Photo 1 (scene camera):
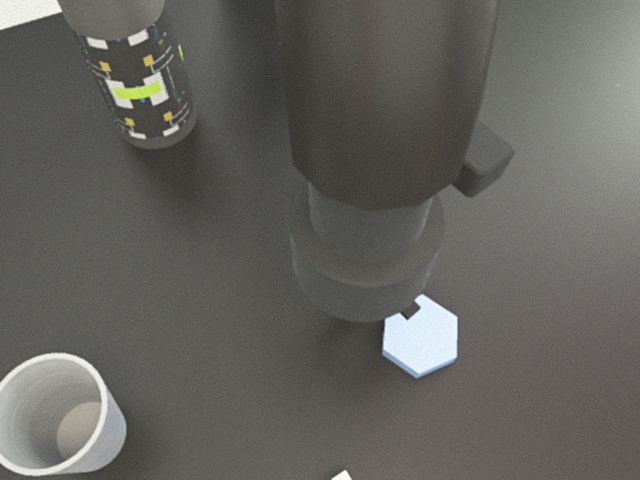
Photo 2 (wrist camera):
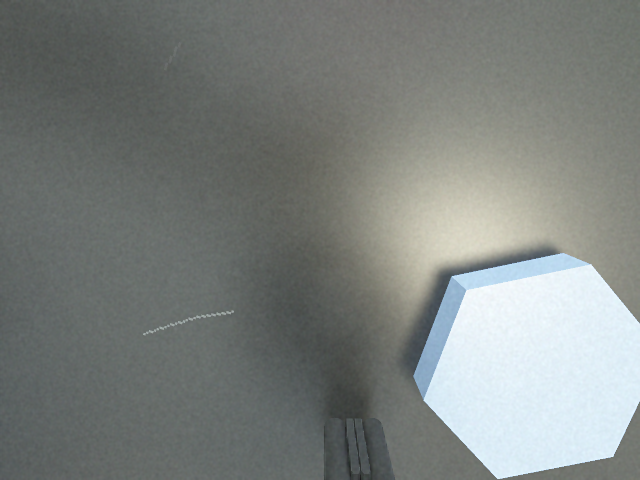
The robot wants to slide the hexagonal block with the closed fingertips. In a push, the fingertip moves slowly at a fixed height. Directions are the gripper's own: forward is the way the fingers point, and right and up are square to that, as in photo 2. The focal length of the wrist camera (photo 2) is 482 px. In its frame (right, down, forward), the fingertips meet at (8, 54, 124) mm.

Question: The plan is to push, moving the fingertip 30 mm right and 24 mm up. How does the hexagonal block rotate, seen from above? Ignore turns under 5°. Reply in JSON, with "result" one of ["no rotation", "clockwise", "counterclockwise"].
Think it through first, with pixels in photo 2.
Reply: The push goes from (352, 447) to (472, 361).
In photo 2, it goes mostly right.
The center of mass is at (530, 364). Projected to the push's height, it's at (534, 368).
The push's line passes above the center of mass.
Pushing right, above the center of mass, turns it clockwise.
Answer: {"result": "clockwise"}
